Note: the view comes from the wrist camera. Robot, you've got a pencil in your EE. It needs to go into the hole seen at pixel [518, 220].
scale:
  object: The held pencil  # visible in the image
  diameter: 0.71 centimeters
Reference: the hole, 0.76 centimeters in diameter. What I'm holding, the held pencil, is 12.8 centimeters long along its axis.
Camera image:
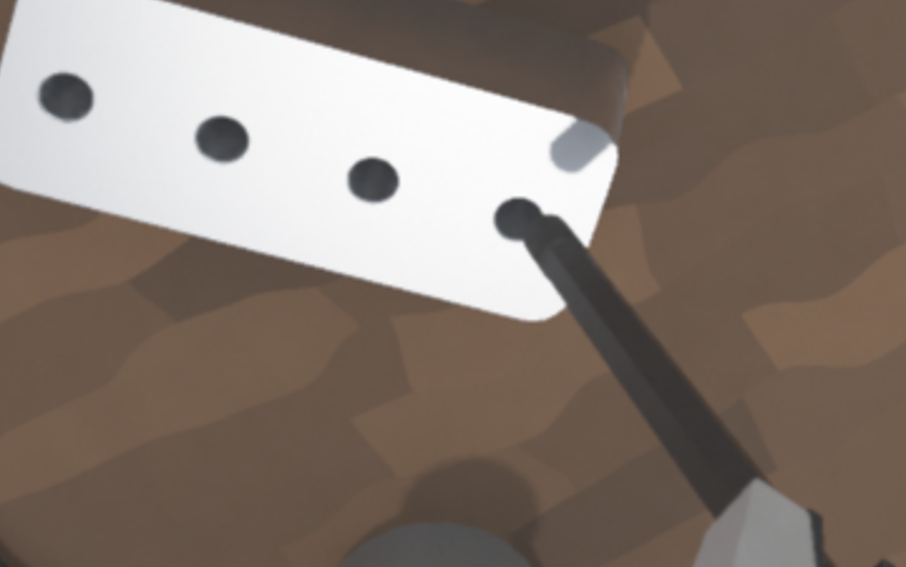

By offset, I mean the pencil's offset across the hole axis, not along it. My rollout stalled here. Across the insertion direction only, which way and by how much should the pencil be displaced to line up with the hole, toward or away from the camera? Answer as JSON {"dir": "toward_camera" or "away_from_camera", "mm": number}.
{"dir": "away_from_camera", "mm": 6.9}
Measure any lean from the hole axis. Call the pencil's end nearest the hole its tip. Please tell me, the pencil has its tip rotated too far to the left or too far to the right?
Too far to the left.
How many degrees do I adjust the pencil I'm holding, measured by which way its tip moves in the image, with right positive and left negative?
17°
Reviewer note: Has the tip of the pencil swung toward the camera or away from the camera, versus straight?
The tip has swung 12° away from the camera.
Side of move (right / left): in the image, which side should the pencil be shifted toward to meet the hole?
Left
